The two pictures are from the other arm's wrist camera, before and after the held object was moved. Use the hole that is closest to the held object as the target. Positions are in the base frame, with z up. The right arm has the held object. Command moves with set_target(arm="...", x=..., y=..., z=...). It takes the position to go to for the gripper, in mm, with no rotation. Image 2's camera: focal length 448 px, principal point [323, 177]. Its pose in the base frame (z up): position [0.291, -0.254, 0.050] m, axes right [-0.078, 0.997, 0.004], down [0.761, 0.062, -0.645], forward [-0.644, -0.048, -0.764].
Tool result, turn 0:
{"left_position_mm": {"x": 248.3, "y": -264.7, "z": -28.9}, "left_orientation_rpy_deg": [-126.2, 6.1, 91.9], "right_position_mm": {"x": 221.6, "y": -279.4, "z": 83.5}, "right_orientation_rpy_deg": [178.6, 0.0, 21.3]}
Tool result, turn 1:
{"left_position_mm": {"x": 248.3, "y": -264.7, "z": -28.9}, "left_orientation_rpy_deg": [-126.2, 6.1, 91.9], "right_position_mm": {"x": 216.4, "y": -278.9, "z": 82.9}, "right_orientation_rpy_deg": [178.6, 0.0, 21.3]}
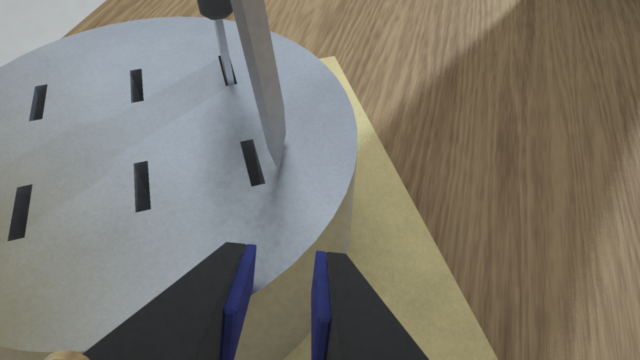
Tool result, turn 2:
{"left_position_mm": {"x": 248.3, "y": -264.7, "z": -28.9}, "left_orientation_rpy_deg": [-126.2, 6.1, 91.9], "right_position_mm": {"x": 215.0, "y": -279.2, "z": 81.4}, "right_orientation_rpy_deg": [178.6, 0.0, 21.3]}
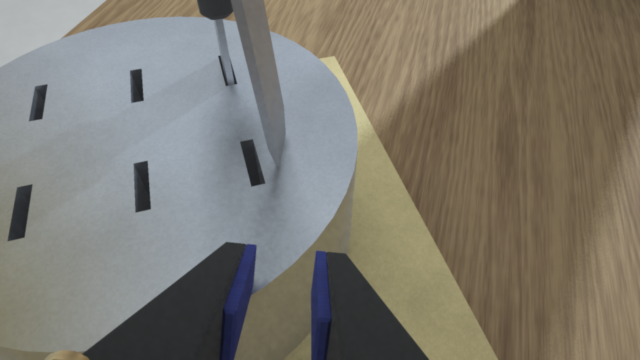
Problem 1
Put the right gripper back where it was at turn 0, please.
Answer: set_target(arm="right", x=221.6, y=-279.4, z=83.5)

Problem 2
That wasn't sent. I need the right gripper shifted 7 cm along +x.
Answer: set_target(arm="right", x=285.0, y=-279.2, z=81.4)
